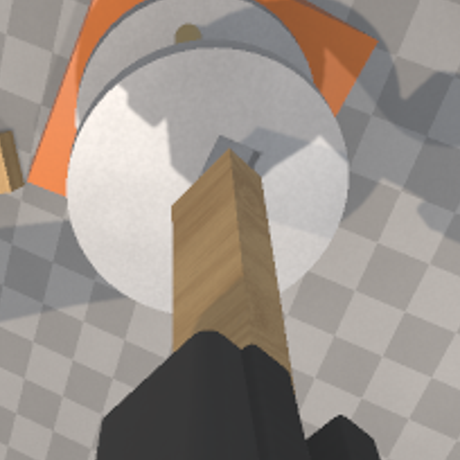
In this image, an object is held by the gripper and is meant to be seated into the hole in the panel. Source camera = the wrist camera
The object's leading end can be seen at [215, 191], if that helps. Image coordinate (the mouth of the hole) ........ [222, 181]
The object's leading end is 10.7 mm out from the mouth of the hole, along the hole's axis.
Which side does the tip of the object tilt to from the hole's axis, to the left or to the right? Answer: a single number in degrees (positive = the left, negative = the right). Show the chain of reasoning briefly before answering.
Tip at [215, 191]
30 mm back along its center line: [224, 301]
If it were straight, that would be at [233, 288]
The difference has a component of 11.0 px to the left
At about 7.76 px/mm, that's 11.0 / 7.76 = 1.4 mm
Its back end leans asin(1.4 / 30) = 3° that way, so its tip points to the right
Final answer: -3
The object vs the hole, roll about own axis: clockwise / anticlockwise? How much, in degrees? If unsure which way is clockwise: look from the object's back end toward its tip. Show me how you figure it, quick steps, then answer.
Across its tip, its midline runs from [187, 218] to [245, 162]
Matched to the hole, that would run from [198, 224] to [234, 155]
So it's rolled about 18° clockwise
Final answer: Clockwise, 18°
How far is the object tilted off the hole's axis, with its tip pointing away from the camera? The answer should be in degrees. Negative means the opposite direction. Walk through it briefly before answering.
Tip at [215, 191]
30 mm back along its center line: [224, 301]
If it were straight, that would be at [233, 288]
The difference has a component of 11.7 px further from the camera
At about 6.69 px/mm, that's 11.7 / 6.69 = 1.7 mm
Its back end leans asin(1.7 / 30) = 3° that way, so its tip points nearer to the camera
Final answer: -3
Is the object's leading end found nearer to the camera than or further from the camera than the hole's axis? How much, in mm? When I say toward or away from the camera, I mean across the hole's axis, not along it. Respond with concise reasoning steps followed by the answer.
Tip at [215, 191], hole at [222, 181]
Gap along the axis ≈ 10.7 mm
Pushed straight in, it lands at [211, 163]
Its miss has a component of 19.5 px nearer to the camera
Scale that way ≈ 5.77 px/mm
Offset = 19.5 / 5.77 = 3.4 mm
Final answer: Nearer, 3.4 mm
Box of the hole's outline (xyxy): [185, 136, 261, 222]
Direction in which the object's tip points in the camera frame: [0.03, -0.68, 0.73]
